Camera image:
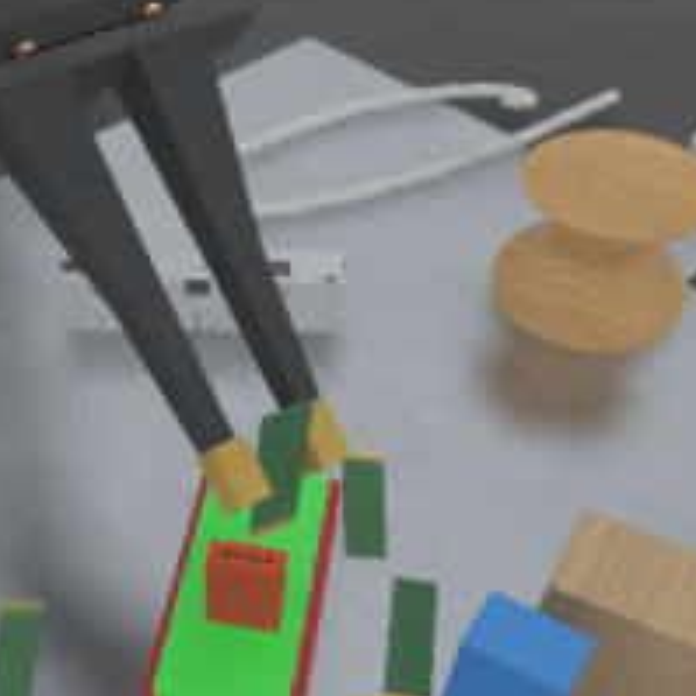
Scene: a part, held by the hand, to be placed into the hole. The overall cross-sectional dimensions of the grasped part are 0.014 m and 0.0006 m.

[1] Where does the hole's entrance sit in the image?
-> [246, 556]

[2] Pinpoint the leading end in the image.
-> [272, 531]

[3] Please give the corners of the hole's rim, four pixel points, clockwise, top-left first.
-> [220, 550], [273, 559], [273, 562], [219, 553]

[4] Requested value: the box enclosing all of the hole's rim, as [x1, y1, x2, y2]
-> [219, 550, 273, 562]

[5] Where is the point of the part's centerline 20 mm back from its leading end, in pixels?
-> [278, 484]

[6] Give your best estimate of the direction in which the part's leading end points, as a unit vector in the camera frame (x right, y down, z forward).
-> [0.01, 0.61, 0.80]

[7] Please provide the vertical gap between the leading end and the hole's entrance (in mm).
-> 10.7

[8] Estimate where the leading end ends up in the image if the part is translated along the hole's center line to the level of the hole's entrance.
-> [270, 556]

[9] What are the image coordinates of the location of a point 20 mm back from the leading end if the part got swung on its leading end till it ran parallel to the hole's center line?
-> [275, 481]

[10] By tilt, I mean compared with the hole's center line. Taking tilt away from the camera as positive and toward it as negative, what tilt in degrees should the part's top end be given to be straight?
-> +3°

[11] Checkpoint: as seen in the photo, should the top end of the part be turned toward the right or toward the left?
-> left

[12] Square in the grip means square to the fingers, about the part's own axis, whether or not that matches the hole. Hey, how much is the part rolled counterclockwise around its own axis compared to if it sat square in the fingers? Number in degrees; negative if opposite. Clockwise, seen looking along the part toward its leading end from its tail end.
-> -5

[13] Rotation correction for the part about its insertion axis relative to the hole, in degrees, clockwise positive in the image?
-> +40

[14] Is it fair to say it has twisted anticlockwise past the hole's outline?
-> Yes
